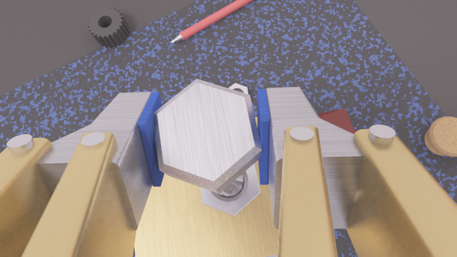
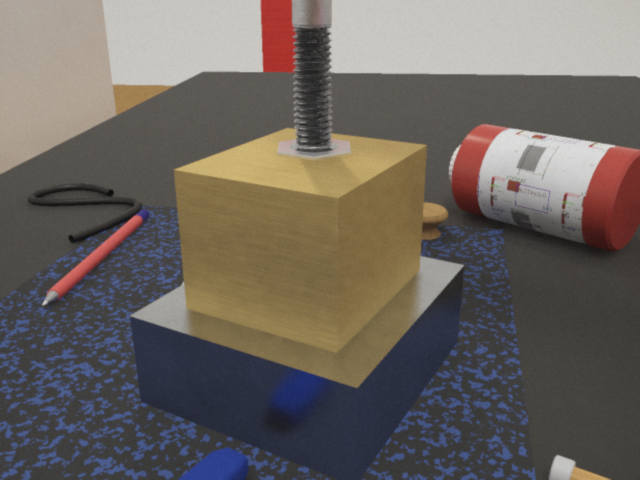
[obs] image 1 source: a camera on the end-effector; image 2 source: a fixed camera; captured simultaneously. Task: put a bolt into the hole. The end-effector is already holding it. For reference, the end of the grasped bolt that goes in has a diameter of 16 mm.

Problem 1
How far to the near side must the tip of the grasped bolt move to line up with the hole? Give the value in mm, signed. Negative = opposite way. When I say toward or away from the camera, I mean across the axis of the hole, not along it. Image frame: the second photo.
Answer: 0.1
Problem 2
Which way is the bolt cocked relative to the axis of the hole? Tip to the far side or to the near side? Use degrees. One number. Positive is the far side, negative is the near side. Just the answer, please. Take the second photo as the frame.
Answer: 0
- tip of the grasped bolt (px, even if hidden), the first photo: (228, 180)
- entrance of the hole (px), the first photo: (228, 181)
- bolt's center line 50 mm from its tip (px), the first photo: (219, 162)
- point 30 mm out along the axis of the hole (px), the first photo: (224, 172)
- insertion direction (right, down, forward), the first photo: [0.06, 0.29, 0.96]
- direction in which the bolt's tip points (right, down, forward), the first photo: [0.06, 0.29, 0.96]
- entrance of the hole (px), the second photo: (314, 146)
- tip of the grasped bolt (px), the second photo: (313, 145)
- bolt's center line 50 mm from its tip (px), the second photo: (312, 19)
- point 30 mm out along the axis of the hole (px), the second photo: (313, 72)
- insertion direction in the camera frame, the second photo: [0.01, 0.93, 0.38]
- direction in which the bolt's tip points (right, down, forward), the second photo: [0.01, 0.92, 0.38]
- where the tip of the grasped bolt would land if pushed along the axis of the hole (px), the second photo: (313, 146)
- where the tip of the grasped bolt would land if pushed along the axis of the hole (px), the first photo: (228, 180)
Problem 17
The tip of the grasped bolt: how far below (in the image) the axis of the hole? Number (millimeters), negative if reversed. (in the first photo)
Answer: -0.2
